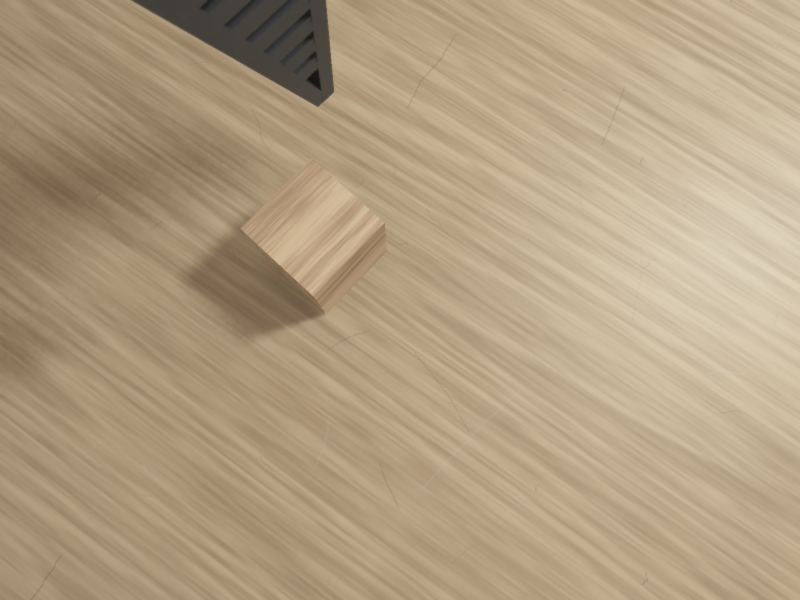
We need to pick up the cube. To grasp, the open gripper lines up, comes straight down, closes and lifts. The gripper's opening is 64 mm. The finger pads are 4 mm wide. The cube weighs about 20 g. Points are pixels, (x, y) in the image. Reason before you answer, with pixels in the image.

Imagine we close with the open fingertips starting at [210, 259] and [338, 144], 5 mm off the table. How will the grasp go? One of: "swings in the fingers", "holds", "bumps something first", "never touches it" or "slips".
Way in: clear.
Between the pads: nothing. They close 7 mm to the side of it.
Answer: never touches it
